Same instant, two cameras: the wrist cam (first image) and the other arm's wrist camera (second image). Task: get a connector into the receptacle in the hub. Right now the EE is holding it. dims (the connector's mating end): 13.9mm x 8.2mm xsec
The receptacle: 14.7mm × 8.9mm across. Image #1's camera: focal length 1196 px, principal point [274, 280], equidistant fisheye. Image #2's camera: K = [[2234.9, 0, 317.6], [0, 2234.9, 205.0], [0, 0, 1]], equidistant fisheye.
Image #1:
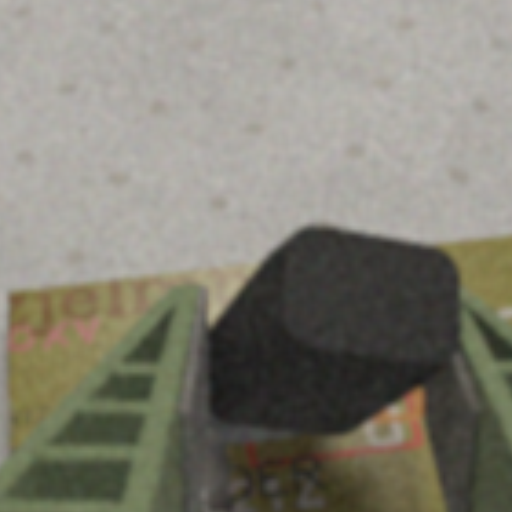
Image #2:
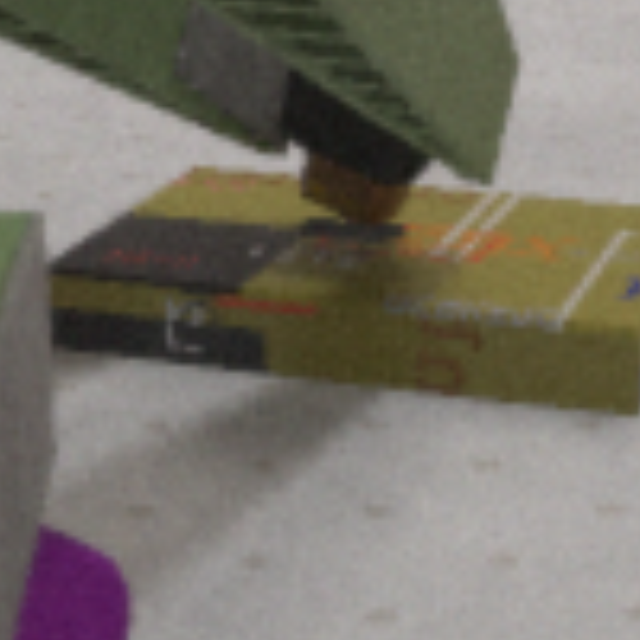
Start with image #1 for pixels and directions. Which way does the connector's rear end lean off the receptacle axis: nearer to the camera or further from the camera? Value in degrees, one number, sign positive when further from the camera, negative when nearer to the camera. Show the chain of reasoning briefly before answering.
Lower end at [259, 398]
30 mm back along its center line: [344, 322]
If it were straight, that would be at [255, 246]
The difference has a component of 63.0 px nearer to the camera
At about 7.43 px/mm, that's 63.0 / 7.43 = 8.5 mm
Its rear end leans asin(8.5 / 30) = 16° that way, so its lower end points further from the camera
So: -16

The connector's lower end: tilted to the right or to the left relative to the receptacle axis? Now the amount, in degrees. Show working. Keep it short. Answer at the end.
Lower end at [259, 398]
30 mm back along its center line: [344, 322]
If it were straight, that would be at [255, 246]
The difference has a component of 85.8 px to the right
At about 9.45 px/mm, that's 85.8 / 9.45 = 9.1 mm
Its rear end leans asin(9.1 / 30) = 18° that way, so its lower end points to the left
So: 18° left

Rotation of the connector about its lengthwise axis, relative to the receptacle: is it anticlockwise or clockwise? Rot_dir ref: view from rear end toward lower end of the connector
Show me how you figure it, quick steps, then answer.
Across its lower end, its midline runs from [207, 391] to [311, 405]
Matched to the receptacle, that would run from [207, 398] to [311, 397]
So it's rolled about 8° clockwise
So: Clockwise

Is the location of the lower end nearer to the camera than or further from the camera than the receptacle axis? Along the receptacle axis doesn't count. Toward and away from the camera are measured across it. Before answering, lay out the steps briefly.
Image #1: lower end at [259, 398], receptacle at [259, 410]
Image #2: lower end at [347, 199], receptacle at [349, 230]
Let g be the gap along the axis, d the offset away from image #1's camera, and s the offset to the right in image #1
s ≈ 0.1 mm
In image #1 it looks 1.6 mm out along the axis: 0.53 g + 0.85 d = 1.6
In image #2 it looks 4.2 mm out along the axis: 0.96 g + 0.26 d - 0.12 s = 4.2
Solving: g = 4.7 mm, d = -1.0 mm
So: Nearer
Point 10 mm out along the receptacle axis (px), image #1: [258, 367]
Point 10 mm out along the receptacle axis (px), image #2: [350, 158]
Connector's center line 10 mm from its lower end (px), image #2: [359, 140]
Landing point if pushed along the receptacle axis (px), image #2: [347, 232]
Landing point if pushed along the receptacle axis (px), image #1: [260, 417]

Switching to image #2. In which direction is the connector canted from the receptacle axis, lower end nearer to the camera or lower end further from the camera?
Further
